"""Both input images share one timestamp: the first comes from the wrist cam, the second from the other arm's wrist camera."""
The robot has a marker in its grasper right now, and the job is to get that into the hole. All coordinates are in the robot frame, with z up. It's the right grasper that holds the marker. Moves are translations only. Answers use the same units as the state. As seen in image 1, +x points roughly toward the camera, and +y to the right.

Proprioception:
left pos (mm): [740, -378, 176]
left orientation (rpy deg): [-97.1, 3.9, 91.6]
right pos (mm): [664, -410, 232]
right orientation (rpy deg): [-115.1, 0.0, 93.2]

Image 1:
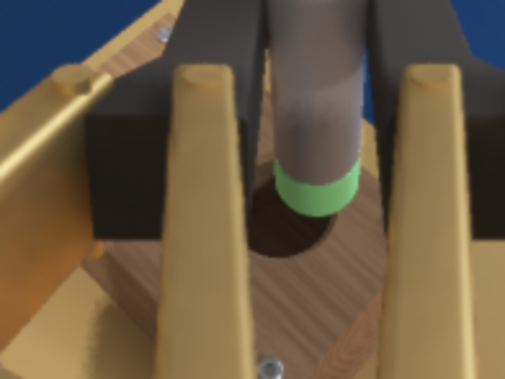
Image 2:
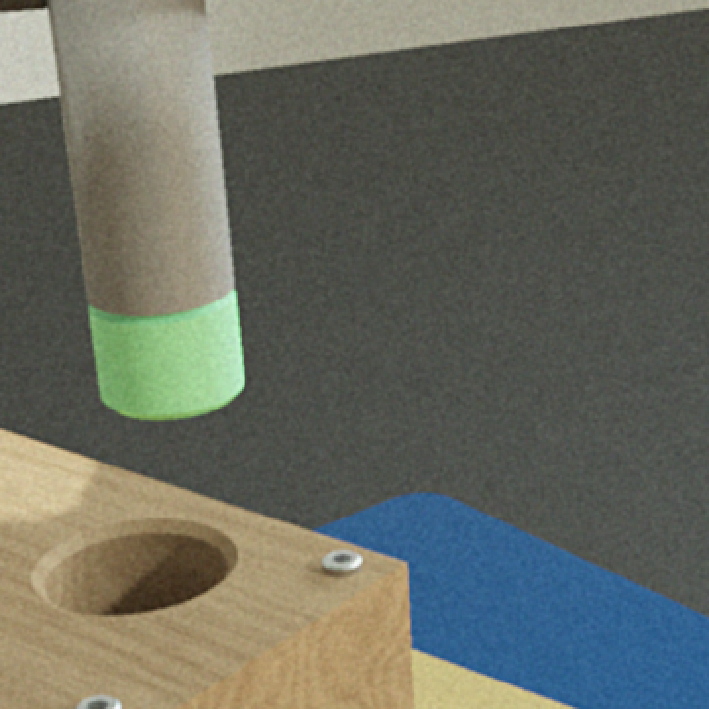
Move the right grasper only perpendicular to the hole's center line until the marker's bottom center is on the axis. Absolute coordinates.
[656, -418, 232]
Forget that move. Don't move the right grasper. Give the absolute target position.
[664, -410, 232]
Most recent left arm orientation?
[-97.1, 3.9, 91.6]
